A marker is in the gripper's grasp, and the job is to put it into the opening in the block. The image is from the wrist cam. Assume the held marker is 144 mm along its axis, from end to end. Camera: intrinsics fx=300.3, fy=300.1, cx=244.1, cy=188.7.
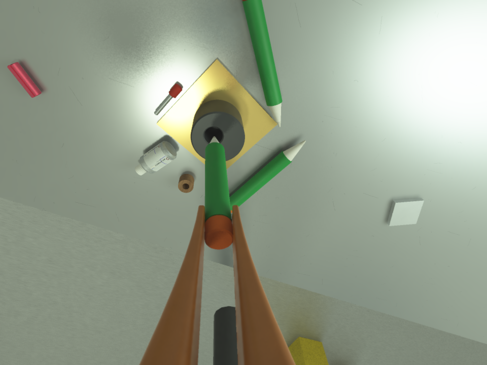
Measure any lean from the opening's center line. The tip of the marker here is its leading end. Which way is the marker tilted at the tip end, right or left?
Left

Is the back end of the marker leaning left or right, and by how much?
Right, 2°

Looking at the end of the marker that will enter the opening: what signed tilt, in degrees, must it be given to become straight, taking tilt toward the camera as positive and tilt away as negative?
-3°

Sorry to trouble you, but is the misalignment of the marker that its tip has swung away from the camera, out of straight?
No

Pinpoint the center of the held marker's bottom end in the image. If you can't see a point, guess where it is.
(214, 137)

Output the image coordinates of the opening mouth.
(213, 136)

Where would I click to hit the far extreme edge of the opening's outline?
(213, 144)

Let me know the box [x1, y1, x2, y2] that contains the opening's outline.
[204, 127, 222, 144]

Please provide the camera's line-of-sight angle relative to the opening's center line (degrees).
23°

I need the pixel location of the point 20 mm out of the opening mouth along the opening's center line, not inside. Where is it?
(213, 144)

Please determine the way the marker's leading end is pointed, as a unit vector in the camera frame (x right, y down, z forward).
[-0.10, -0.58, 0.81]

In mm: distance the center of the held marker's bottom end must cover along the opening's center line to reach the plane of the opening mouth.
Unclear at this size: probably 0 to 16 mm. A closer look would settle it.

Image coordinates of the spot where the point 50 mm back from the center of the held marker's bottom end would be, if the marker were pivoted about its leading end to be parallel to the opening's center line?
(213, 160)

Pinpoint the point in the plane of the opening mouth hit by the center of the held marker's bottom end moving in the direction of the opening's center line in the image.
(214, 133)
